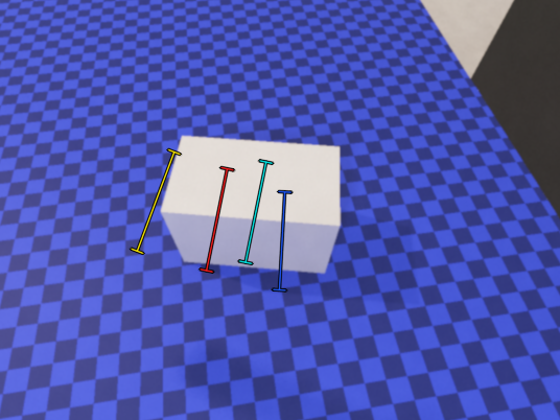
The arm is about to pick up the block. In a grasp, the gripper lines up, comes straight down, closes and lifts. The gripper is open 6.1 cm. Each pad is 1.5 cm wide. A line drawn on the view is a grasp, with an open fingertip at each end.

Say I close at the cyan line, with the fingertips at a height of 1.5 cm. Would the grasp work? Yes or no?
Yes
